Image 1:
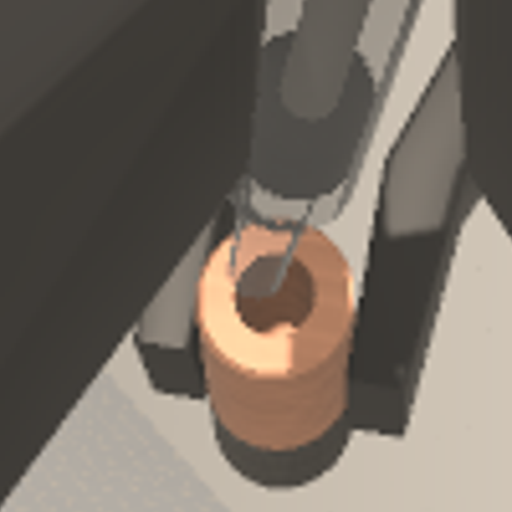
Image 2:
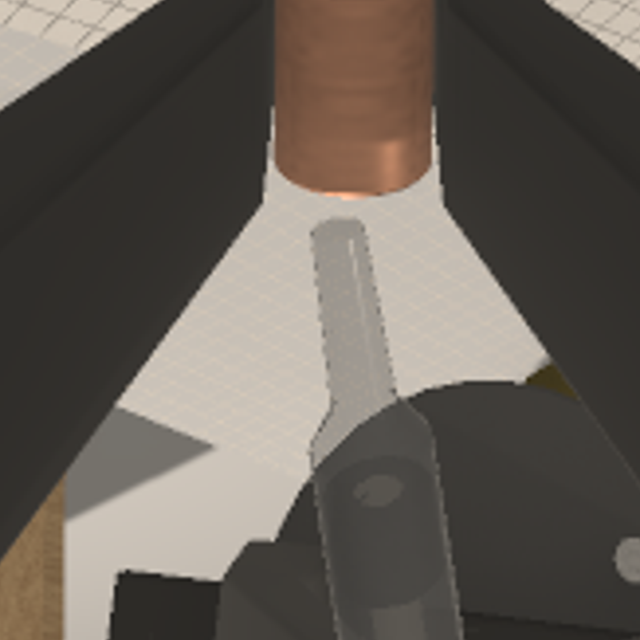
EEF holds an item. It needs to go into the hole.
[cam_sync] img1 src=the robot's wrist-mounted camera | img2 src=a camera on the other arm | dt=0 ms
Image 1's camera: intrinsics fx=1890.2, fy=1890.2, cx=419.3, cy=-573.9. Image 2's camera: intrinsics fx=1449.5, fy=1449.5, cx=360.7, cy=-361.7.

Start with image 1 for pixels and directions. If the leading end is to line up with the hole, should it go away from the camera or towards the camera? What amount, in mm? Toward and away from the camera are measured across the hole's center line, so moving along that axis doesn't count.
0.3 mm away
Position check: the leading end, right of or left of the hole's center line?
left
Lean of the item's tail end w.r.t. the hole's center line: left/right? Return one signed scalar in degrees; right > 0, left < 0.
10
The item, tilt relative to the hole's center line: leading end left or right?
left
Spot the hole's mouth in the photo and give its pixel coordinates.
(275, 294)
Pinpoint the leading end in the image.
(255, 269)
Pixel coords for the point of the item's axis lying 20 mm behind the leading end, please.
(296, 137)
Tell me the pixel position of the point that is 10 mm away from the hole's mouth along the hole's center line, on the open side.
(270, 234)
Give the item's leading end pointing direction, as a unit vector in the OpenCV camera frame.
[-0.19, 0.72, 0.67]
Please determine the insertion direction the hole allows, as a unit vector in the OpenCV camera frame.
[-0.02, 0.73, 0.68]
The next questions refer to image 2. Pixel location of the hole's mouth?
(352, 164)
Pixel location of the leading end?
(337, 229)
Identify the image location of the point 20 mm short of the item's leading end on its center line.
(377, 489)
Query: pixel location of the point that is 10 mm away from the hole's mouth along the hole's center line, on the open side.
(351, 295)
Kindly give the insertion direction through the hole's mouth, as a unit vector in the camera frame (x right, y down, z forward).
[0.01, -1.00, -0.07]
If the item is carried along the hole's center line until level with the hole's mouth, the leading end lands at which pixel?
(338, 160)
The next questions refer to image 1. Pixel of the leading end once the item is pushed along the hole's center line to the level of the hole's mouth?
(258, 300)
